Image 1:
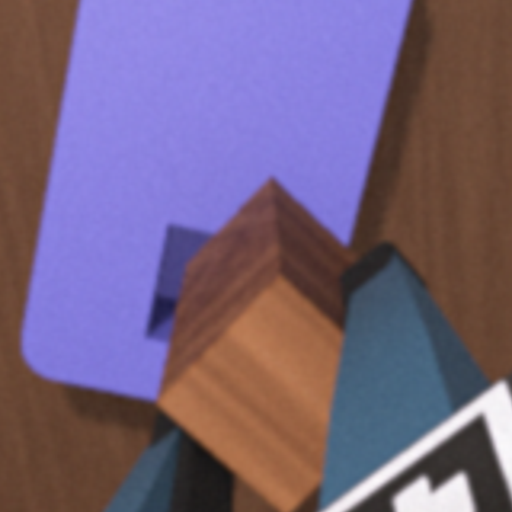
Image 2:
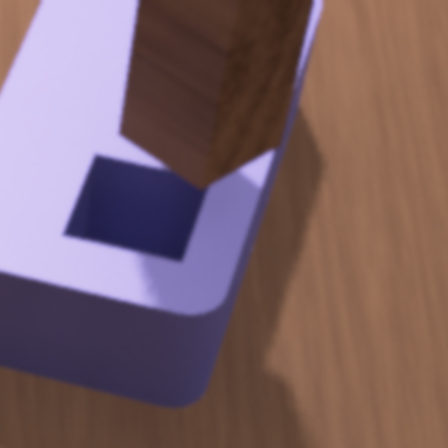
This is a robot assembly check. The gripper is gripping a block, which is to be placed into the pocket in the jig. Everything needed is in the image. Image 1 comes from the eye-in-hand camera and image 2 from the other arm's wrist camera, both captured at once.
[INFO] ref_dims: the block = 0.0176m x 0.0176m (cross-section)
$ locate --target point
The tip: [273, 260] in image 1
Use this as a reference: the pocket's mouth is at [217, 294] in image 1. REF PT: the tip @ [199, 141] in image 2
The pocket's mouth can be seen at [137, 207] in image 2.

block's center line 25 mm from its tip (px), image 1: [276, 304]
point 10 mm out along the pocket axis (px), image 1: [214, 319]
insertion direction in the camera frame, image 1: [-0.03, -0.33, 0.94]
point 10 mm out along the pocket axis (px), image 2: [144, 156]
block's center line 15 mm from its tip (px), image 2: [216, 52]
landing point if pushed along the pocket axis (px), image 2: [193, 175]
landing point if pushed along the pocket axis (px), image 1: [273, 245]

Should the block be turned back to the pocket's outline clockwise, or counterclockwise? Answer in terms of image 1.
counterclockwise

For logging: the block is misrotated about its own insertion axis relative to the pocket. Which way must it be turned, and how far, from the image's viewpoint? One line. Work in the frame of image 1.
counterclockwise 30.9 degrees

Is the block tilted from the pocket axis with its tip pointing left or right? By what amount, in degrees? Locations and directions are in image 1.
0.8 deg left

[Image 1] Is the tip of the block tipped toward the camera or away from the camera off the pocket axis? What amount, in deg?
6.7 deg away

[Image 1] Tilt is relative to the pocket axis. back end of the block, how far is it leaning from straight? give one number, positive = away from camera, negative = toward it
-6.7°

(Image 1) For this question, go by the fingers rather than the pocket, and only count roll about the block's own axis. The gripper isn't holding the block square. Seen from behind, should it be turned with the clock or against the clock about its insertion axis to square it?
It should be turned with the clock.

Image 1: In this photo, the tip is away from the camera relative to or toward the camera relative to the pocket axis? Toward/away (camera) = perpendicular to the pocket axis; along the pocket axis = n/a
toward

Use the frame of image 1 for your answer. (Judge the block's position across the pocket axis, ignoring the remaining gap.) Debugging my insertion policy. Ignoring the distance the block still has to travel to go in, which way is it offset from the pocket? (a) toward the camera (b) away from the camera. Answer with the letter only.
a

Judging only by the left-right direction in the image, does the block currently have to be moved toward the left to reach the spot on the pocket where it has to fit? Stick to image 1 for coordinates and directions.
Yes
